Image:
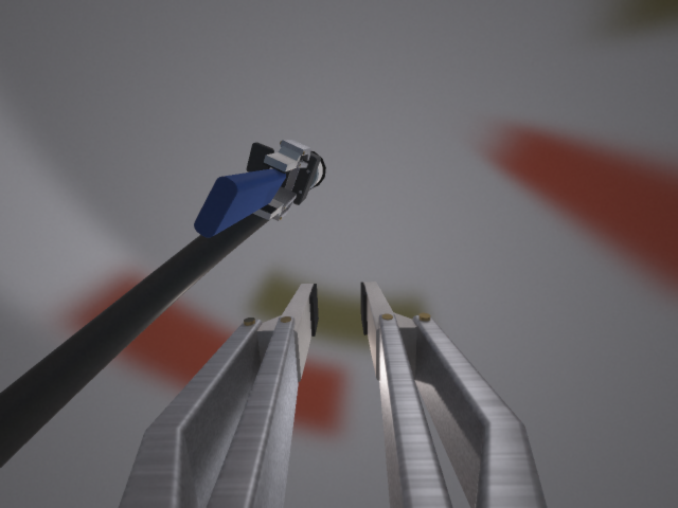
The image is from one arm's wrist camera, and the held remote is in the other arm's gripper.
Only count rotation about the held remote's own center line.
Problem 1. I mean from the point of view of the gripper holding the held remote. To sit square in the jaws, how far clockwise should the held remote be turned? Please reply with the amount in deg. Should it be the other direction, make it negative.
12
